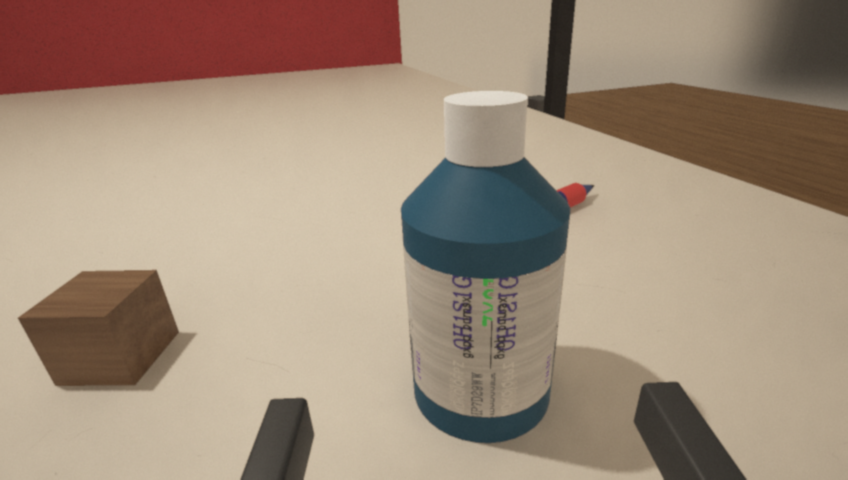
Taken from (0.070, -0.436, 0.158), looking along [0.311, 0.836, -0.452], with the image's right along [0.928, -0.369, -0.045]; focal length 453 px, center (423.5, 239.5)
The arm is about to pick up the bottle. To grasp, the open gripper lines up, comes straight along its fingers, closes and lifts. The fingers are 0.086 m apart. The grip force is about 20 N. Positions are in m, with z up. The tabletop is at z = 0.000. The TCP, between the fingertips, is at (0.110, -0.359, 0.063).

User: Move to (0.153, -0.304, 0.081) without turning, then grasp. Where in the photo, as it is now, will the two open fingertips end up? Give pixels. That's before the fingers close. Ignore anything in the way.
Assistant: (393, 239) and (621, 229)

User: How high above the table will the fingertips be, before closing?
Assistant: 0.081 m

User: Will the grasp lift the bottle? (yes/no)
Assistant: yes

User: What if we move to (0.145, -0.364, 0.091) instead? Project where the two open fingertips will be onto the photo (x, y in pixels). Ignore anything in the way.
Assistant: (434, 307) and (777, 291)

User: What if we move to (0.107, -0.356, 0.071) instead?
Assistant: (293, 391) and (623, 377)

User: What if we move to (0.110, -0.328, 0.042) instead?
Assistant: (306, 395) and (556, 384)
